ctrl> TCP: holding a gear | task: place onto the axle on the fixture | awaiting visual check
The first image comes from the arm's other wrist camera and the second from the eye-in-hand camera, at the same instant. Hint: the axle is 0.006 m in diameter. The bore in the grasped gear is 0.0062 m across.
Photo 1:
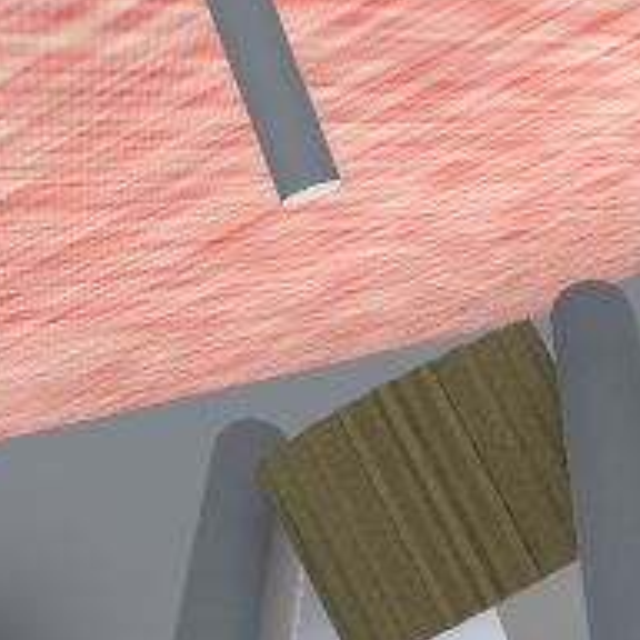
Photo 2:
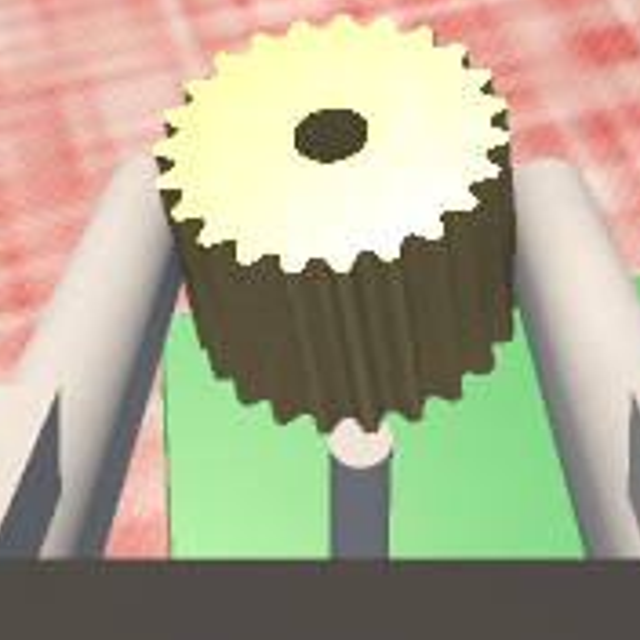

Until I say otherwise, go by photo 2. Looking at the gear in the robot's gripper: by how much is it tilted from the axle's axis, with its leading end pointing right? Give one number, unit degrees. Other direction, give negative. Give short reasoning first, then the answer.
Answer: Leading end at (358, 297)
20 mm back along its center line: (330, 135)
If it were straight, that would be at (361, 136)
The difference has a component of 30.2 px left
At about 12.59 px/mm, that's 30.2 / 12.59 = 2.4 mm
Its rear end leans asin(2.4 / 20) = 7° that way, so its leading end points right
Answer: 7
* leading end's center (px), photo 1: (394, 393)
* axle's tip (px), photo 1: (312, 193)
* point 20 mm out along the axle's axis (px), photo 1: (388, 396)
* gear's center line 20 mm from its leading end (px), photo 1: (498, 593)
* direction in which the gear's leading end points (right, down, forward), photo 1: [-0.47, -0.87, 0.17]
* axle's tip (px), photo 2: (360, 439)
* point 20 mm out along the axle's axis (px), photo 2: (362, 303)
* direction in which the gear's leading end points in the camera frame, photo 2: [0.09, 0.76, 0.64]
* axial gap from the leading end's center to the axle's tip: 19.9 mm
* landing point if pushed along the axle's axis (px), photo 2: (356, 432)
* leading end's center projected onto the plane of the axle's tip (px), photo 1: (318, 192)
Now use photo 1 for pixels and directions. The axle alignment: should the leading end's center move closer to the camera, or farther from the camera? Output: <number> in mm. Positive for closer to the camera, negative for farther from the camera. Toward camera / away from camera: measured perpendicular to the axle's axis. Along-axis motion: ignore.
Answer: 0.7
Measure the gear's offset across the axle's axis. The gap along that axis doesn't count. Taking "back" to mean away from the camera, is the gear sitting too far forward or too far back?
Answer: too far back
